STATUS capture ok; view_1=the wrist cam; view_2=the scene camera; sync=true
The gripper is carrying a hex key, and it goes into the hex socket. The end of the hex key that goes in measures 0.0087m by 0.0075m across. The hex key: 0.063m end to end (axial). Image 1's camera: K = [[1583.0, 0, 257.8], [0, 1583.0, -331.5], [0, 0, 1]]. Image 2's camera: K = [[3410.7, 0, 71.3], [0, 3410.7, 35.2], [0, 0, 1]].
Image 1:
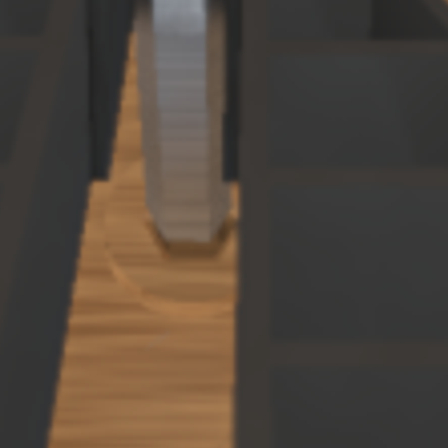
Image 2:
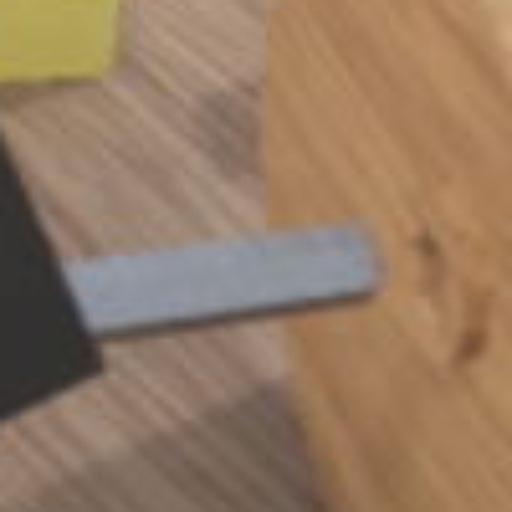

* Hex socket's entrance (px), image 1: [193, 218]
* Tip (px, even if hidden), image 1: [189, 209]
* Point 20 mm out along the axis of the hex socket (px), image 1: [189, 106]
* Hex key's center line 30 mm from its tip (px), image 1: [182, 24]
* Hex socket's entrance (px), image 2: [428, 276]
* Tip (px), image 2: [369, 262]
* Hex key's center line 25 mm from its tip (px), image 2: [136, 296]
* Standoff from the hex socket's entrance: 0.69 cm
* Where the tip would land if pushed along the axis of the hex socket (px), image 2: [431, 252]
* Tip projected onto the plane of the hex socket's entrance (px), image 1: [190, 245]

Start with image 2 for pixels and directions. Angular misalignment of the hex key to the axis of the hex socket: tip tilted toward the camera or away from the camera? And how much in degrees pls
0°

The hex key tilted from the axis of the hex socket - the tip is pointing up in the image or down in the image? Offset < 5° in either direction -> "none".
none

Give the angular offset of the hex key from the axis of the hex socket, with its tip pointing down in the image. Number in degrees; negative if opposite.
0

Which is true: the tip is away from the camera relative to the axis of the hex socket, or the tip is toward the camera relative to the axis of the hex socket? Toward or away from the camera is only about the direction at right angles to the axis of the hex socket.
Toward

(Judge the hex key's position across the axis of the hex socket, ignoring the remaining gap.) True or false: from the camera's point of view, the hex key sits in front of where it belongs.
True
